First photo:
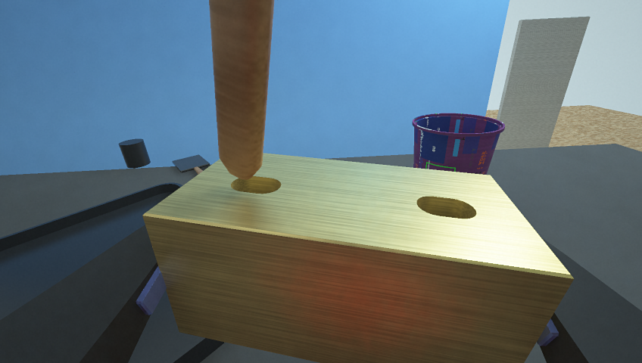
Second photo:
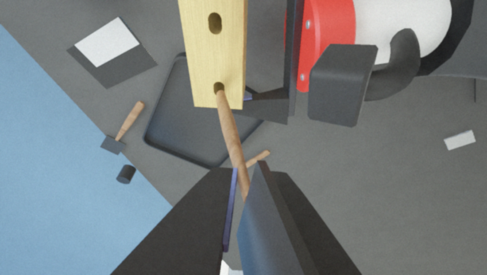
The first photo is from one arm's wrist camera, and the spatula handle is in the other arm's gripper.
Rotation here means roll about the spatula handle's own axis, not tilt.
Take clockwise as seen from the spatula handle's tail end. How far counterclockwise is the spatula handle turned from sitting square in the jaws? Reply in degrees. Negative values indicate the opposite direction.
-9.3
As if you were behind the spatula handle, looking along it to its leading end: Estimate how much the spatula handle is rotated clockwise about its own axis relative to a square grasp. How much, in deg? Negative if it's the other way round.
9.3
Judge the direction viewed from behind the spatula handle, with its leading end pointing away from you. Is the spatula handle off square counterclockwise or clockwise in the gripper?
Clockwise
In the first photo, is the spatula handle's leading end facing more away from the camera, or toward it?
Away
